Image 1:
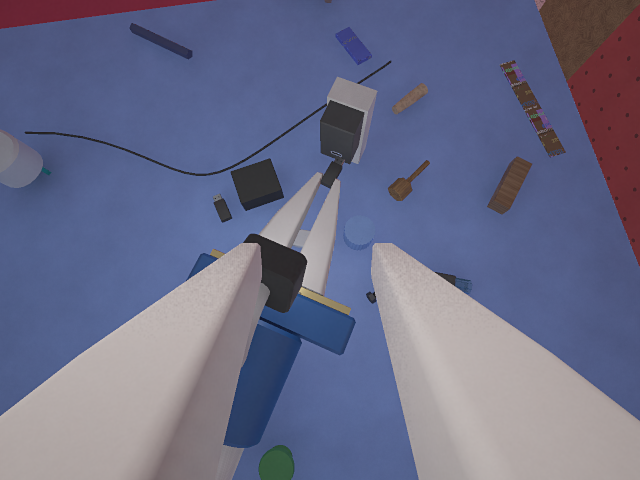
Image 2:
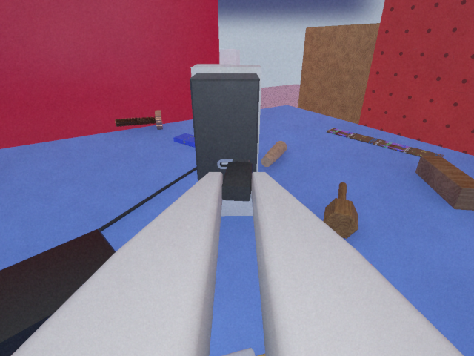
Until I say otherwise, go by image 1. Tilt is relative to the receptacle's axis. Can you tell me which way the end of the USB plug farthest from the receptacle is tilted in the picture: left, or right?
Left
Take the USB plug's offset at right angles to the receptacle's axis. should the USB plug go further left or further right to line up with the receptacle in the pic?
further left
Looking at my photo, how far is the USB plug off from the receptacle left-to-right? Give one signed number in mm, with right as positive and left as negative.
+5.3 mm
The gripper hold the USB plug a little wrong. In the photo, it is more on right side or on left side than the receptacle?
Right side
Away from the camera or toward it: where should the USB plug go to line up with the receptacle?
Away from it
